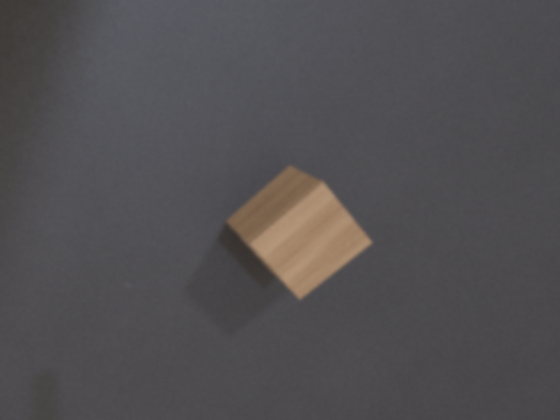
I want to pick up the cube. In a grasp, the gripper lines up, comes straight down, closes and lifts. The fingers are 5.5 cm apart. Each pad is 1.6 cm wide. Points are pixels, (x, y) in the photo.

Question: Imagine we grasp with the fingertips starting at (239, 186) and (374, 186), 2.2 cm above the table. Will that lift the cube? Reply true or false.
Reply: false
